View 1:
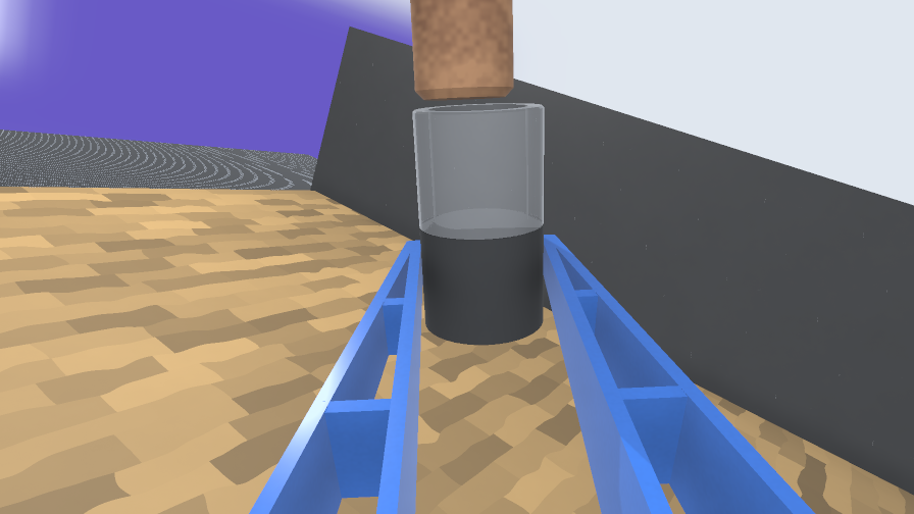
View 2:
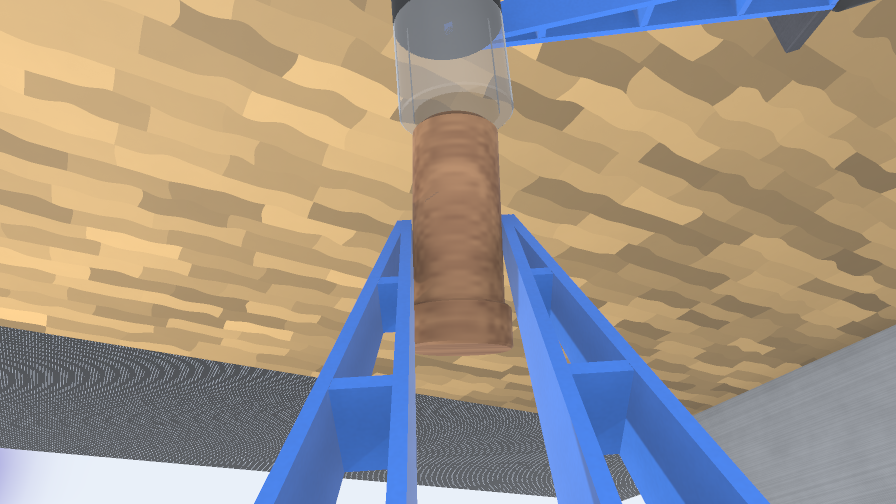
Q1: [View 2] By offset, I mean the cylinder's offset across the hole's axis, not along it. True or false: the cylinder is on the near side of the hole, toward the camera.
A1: False
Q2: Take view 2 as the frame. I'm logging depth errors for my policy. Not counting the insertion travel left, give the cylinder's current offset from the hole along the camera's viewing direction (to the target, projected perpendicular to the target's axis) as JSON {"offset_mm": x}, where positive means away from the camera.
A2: {"offset_mm": 2.7}
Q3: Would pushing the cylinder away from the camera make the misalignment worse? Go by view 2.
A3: Yes
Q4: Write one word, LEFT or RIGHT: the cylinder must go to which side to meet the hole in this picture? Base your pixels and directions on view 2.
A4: RIGHT
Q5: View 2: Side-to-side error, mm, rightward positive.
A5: -0.7 mm
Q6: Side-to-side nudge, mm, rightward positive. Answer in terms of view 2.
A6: 0.7 mm
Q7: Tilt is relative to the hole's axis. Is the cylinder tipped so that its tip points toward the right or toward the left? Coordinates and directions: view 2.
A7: Its tip points toward the right.
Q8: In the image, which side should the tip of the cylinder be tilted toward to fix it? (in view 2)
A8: Left
